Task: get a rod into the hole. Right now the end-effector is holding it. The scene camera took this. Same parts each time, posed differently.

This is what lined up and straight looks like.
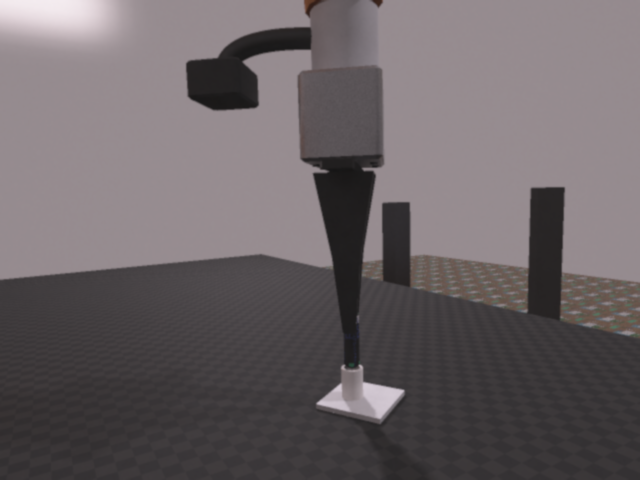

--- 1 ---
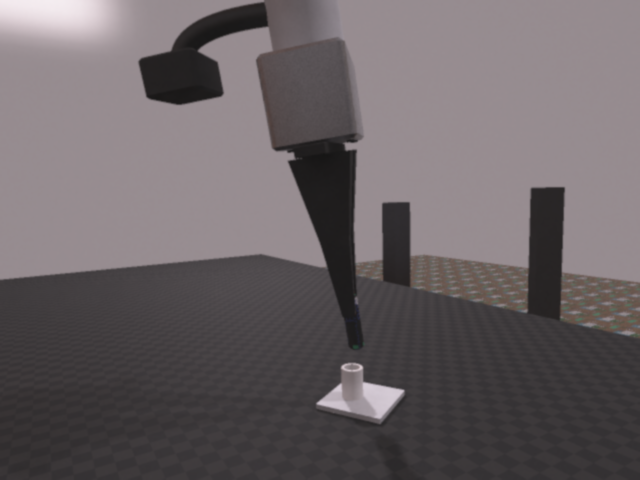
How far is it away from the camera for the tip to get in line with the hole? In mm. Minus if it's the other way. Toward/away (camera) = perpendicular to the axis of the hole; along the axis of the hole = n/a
1
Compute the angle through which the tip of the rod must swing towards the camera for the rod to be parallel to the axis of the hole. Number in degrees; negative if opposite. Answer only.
5.4
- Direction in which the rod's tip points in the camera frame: [0.17, 0.97, 0.20]

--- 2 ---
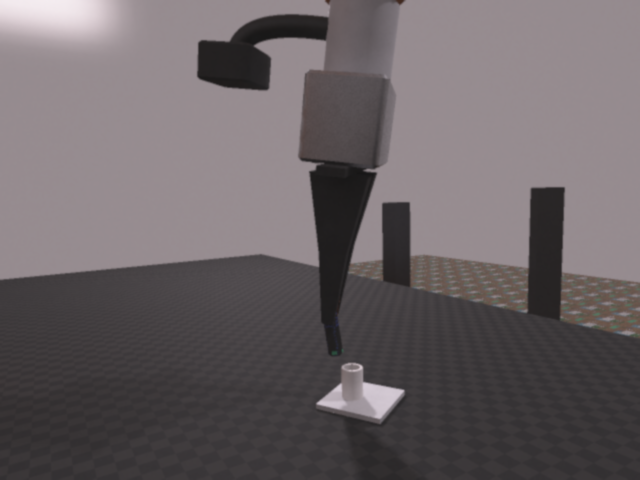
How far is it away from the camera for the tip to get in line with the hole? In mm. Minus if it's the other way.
-12
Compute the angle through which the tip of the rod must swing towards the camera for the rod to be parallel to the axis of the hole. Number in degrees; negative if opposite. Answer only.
-7.2
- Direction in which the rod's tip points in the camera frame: [0.16, 0.99, -0.02]

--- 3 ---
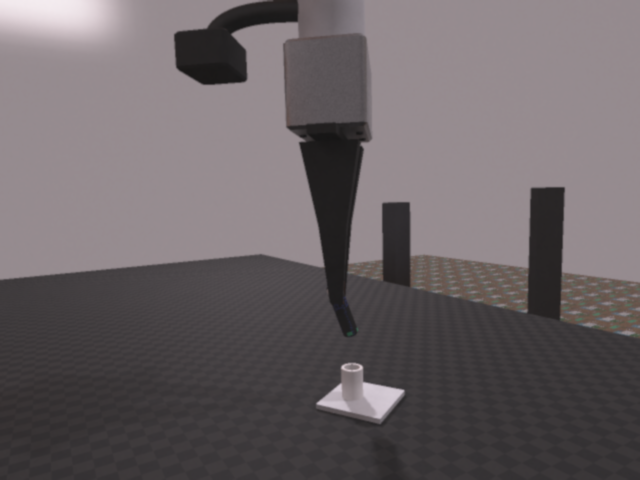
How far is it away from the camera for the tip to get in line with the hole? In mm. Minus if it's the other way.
-5
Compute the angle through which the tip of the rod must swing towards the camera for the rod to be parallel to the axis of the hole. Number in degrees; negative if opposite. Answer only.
-1.1
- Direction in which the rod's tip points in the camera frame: [0.36, 0.93, 0.07]

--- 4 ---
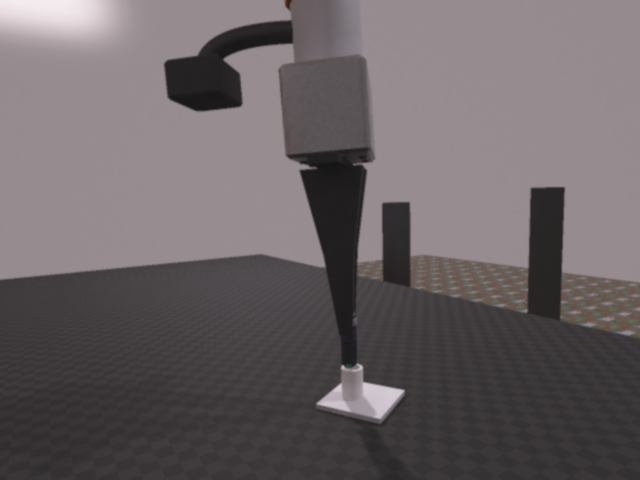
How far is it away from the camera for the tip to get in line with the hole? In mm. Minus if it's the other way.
5
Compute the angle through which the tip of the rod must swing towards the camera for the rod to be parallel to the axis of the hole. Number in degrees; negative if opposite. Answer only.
11.0
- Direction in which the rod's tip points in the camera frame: [0.05, 0.95, 0.30]

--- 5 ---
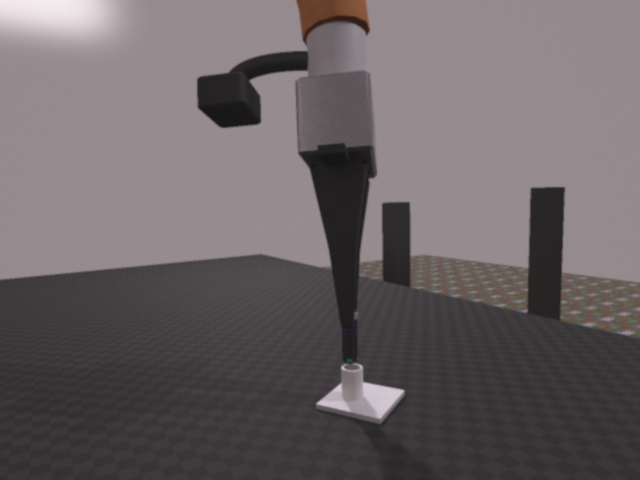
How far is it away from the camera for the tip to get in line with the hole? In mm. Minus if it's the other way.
-5
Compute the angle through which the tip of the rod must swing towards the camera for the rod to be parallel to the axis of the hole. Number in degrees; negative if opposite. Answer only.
0.0
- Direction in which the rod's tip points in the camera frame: [0.02, 0.99, 0.12]

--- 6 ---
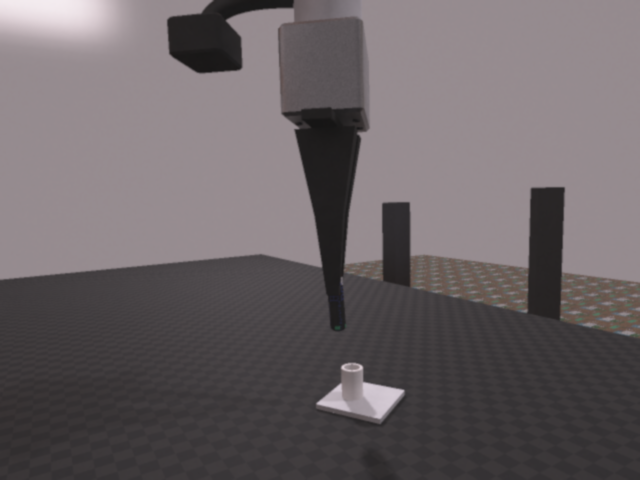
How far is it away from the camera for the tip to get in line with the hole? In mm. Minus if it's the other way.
0
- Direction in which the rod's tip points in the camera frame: [0.09, 0.99, 0.12]

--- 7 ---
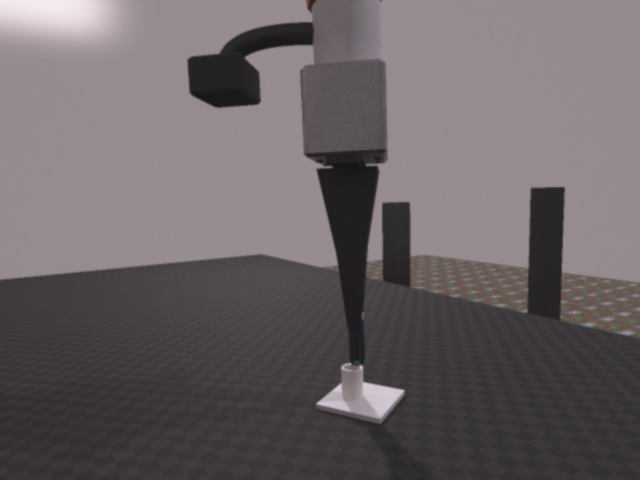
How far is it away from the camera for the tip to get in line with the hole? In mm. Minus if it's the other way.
2
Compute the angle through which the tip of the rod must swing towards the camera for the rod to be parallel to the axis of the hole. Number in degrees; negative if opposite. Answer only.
-0.1
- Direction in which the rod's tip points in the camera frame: [0.04, 0.99, 0.12]
